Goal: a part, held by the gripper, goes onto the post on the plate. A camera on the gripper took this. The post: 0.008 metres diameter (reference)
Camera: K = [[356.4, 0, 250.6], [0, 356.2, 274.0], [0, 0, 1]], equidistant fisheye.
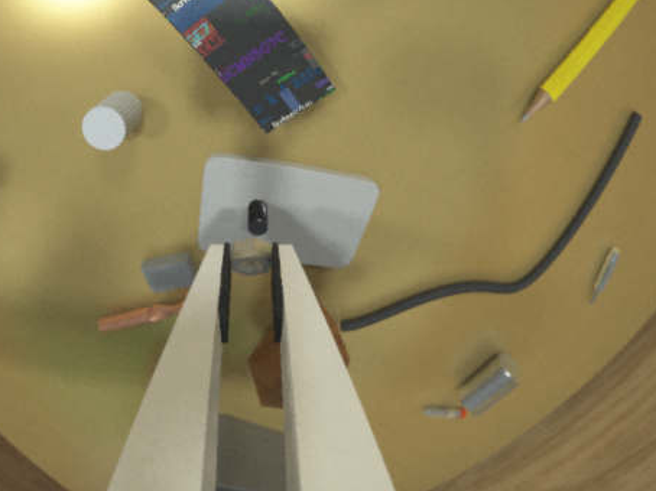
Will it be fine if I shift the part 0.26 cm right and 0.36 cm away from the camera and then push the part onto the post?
No. Swing the part's rear end 22 degrees toward the camera, pivoting on its leading end. Then make that move, and push it straight on.
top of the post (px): (258, 228)
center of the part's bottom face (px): (251, 248)
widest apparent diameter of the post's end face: 20 px
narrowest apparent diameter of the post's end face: 16 px
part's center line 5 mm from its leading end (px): (251, 261)
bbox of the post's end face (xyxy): [248, 219, 268, 236]
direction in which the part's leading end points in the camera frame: [-0.01, -0.90, 0.44]
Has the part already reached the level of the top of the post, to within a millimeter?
no
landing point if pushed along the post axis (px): (251, 220)
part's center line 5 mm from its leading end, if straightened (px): (251, 258)
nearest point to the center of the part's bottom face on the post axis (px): (258, 256)
